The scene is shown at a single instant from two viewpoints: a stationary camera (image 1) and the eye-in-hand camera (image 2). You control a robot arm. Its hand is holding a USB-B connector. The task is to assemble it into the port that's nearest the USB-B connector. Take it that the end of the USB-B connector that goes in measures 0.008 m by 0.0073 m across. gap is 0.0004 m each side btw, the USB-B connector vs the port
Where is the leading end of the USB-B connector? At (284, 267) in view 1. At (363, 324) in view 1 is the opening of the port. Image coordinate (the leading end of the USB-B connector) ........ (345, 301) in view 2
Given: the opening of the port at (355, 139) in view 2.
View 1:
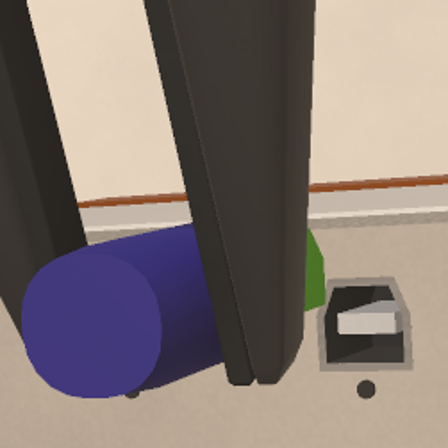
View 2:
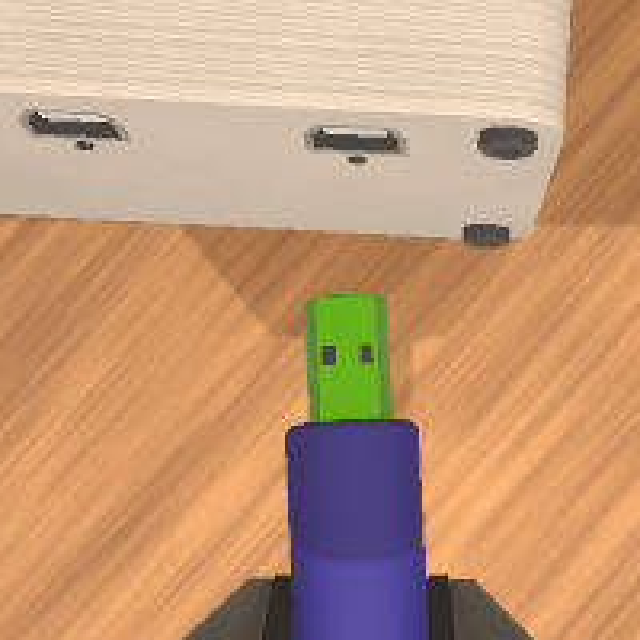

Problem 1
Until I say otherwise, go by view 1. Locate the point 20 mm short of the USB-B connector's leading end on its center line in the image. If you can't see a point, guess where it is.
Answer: (205, 291)
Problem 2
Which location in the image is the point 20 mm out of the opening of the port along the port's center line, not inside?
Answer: (277, 352)
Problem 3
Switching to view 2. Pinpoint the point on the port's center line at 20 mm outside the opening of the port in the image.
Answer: (344, 337)
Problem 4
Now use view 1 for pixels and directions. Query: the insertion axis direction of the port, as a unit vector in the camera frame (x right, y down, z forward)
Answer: [0.55, -0.21, 0.81]
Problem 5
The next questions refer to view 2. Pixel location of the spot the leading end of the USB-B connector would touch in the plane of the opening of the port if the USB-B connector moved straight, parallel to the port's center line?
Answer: (355, 117)
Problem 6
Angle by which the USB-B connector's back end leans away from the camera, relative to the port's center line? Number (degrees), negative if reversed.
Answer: -0.2
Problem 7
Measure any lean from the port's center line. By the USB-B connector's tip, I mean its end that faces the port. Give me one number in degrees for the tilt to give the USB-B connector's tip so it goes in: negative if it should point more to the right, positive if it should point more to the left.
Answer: -5.8°
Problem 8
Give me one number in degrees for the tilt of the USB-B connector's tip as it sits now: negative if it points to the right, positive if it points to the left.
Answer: +5.8°
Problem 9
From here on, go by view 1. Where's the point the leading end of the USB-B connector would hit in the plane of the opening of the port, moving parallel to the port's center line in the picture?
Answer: (360, 248)
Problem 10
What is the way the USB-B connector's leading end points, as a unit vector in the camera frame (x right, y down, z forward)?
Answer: [0.46, -0.21, 0.86]
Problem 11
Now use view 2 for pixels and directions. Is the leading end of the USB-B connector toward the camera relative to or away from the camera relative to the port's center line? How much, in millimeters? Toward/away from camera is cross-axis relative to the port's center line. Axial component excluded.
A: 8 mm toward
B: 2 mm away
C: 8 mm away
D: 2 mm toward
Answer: A
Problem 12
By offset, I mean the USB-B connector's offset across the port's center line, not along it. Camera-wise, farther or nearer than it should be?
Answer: Nearer
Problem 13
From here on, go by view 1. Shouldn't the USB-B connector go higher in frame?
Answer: No
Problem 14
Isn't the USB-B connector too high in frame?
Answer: Yes
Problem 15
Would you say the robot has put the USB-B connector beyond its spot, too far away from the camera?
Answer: No
